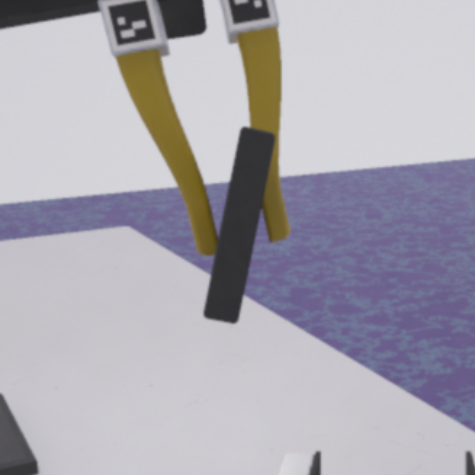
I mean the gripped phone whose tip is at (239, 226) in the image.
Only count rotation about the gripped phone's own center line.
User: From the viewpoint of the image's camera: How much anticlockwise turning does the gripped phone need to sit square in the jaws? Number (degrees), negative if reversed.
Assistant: 24
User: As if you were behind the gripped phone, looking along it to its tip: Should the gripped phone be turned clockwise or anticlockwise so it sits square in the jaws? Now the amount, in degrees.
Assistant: Clockwise, 24 degrees
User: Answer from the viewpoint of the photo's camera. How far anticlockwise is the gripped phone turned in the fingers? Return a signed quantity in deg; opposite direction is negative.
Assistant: -24
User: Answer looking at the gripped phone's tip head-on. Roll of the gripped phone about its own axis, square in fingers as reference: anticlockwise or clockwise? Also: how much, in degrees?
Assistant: Clockwise, 24 degrees
